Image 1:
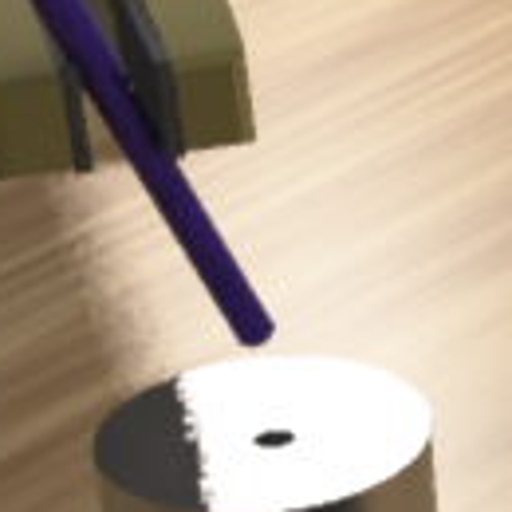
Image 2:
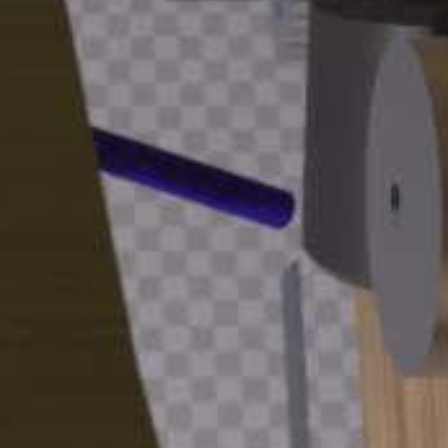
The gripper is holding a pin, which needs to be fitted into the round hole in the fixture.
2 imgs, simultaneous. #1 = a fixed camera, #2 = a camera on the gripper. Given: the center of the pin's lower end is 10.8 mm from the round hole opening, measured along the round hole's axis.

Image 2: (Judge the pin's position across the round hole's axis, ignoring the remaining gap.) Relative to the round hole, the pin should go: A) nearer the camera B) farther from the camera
B

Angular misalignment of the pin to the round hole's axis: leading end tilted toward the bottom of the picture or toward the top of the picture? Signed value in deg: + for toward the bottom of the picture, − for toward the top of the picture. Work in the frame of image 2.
+18

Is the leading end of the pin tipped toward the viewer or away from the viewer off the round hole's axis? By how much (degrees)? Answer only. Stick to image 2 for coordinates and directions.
12 deg away

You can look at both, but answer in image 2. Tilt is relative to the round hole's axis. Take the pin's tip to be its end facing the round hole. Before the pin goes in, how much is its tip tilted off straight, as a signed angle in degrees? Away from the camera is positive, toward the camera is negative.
+12°
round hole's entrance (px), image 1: (274, 439)
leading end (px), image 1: (259, 339)
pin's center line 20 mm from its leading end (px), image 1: (165, 182)
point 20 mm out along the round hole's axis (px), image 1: (254, 263)
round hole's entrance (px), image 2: (395, 203)
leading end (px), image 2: (289, 212)
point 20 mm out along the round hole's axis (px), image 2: (195, 205)
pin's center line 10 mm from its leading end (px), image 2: (197, 182)
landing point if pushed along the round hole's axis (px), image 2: (398, 211)
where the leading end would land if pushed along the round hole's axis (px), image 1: (270, 432)

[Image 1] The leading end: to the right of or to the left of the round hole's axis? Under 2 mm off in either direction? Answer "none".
none
